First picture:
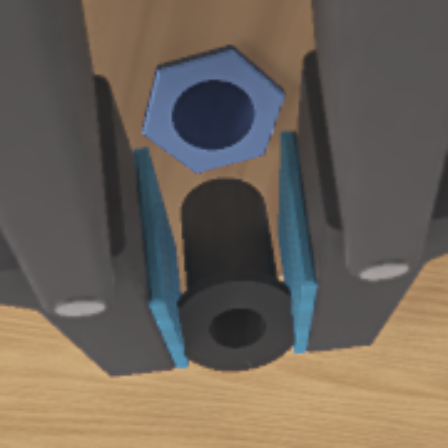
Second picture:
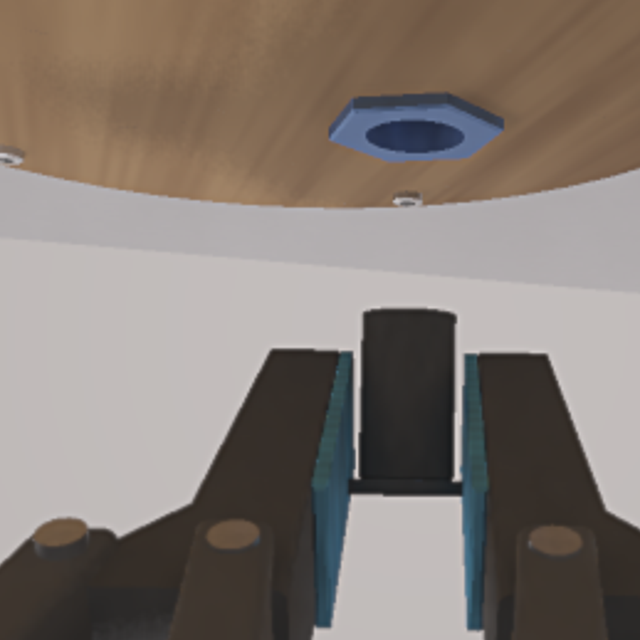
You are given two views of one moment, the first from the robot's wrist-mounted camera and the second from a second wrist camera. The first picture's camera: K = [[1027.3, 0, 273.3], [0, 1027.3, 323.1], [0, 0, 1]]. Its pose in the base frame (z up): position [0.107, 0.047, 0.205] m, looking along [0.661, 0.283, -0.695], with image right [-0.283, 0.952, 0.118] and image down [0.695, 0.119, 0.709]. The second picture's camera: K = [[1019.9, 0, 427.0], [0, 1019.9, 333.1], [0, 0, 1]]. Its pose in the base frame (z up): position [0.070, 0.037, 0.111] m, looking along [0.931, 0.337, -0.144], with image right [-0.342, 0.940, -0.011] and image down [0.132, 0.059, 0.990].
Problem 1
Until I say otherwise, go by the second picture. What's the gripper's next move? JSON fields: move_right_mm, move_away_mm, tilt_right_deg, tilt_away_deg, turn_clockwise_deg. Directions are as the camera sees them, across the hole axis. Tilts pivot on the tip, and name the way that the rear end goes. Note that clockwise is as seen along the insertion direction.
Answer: {"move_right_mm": 0.4, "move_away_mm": 0.0, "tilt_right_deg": 0, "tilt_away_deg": 0, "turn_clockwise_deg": 0}
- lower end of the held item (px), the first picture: (223, 212)
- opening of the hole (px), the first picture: (213, 116)
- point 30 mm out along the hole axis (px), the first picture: (229, 236)
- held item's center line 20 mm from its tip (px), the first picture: (235, 309)
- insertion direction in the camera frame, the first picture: [-0.12, -0.71, 0.70]
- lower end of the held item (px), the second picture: (409, 314)
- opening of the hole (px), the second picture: (415, 137)
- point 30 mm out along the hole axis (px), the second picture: (412, 356)
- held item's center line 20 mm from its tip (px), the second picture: (406, 467)
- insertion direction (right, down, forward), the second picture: [0.01, -0.99, 0.14]
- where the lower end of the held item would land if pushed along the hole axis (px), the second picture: (411, 137)
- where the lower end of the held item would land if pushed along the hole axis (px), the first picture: (210, 116)
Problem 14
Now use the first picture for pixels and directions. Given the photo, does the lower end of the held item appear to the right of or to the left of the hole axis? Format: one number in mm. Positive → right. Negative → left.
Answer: -0.4
